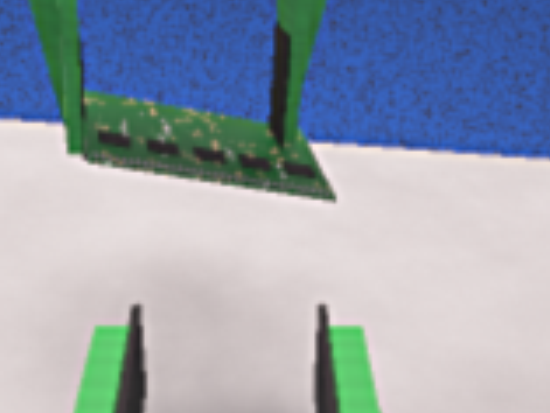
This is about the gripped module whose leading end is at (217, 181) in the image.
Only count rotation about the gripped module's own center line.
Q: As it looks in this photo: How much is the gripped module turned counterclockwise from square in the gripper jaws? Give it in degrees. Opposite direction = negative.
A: -12.8
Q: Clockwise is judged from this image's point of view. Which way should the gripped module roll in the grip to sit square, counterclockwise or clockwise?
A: counterclockwise
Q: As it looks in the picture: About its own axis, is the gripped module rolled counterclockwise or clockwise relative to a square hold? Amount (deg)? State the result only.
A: clockwise, 12.8 deg
